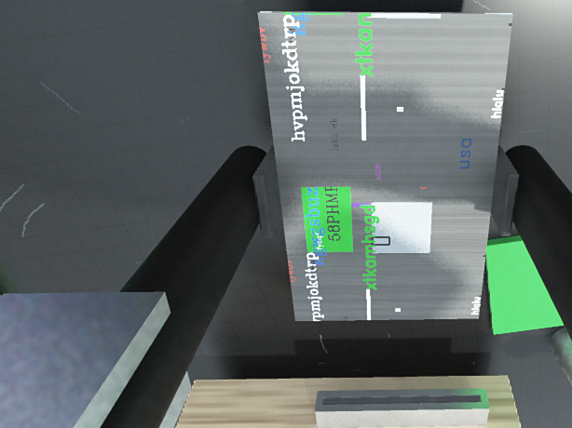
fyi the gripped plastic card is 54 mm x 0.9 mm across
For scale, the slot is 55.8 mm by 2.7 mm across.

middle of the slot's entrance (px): [402, 399]
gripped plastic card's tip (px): [387, 319]
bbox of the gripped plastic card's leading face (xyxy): [300, 316, 473, 321]
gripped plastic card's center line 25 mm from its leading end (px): [387, 249]
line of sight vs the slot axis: 30.7°
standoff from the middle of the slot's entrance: 44.5 mm
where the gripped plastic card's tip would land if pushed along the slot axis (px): [387, 405]

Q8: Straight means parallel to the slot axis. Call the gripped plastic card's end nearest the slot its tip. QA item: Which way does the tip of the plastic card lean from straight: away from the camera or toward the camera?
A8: The tip leans 6.2° toward the camera.

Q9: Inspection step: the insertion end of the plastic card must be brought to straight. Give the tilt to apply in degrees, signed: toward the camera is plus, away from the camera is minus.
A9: -6.2°

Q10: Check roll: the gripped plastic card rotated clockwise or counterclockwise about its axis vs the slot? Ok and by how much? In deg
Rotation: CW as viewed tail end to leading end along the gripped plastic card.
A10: 0.0°

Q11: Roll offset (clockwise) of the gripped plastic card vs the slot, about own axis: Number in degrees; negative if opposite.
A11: 0.0

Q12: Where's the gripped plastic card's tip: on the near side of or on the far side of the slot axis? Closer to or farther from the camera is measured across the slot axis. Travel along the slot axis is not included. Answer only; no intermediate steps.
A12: near side
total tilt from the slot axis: 6.2°
